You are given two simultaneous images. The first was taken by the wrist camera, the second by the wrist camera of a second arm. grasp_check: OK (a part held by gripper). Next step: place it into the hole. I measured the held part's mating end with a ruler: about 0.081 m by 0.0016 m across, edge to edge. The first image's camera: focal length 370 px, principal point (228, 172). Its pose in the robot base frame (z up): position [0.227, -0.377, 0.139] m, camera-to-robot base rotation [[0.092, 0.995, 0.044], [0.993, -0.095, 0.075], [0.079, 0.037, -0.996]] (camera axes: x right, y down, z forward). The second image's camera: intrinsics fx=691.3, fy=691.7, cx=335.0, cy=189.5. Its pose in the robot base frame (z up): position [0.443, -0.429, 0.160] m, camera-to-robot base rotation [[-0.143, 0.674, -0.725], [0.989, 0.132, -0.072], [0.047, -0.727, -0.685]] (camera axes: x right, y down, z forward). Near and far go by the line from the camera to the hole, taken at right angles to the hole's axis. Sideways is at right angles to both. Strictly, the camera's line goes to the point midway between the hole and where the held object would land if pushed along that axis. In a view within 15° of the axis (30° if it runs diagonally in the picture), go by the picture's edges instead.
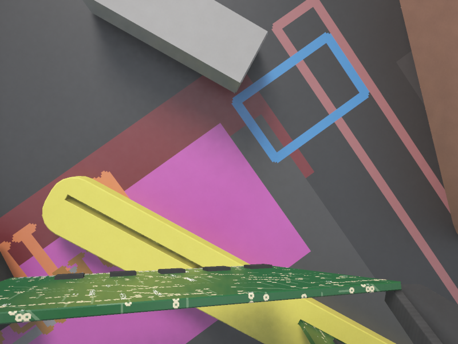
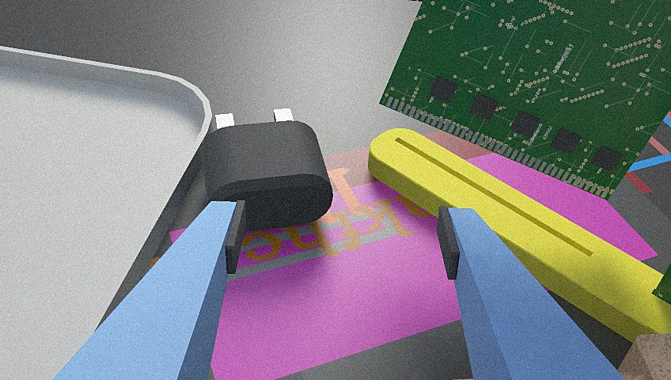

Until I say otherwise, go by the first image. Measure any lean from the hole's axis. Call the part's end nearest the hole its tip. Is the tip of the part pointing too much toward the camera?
No
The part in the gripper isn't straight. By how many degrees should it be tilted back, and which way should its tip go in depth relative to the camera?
17.3°, tip toward the camera
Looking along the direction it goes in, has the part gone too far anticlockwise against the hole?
Yes
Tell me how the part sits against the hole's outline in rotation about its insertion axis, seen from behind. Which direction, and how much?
Counterclockwise, 28.5 degrees
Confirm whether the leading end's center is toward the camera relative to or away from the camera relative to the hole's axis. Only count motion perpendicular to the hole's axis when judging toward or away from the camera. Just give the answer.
away
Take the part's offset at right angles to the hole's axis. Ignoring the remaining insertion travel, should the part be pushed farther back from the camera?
No.
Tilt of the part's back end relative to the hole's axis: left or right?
right
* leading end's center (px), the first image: (150, 273)
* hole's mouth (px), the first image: (162, 248)
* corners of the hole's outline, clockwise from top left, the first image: (70, 196), (252, 293), (249, 298), (67, 201)
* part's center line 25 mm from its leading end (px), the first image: (162, 279)
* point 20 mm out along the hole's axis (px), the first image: (156, 263)
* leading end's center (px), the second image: (492, 151)
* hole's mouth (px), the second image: (486, 192)
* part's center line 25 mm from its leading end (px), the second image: (529, 85)
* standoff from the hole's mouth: 20.6 mm
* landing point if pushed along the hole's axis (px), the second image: (480, 196)
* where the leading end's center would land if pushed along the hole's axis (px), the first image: (157, 256)
